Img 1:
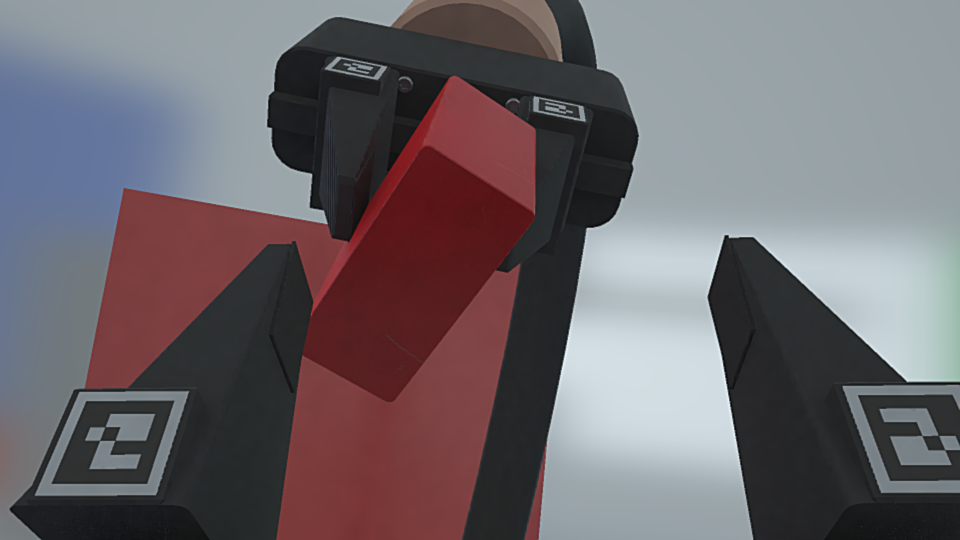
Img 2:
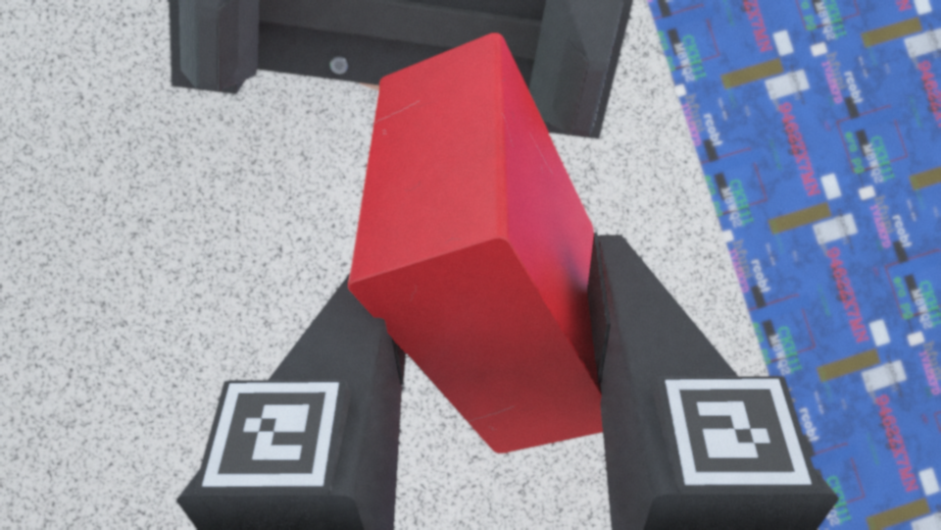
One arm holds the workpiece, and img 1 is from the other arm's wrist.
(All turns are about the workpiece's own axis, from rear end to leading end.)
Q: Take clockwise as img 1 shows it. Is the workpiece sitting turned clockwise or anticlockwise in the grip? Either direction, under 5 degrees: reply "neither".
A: clockwise
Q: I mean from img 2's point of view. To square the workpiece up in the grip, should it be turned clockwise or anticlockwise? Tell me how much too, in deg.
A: clockwise, 23 degrees
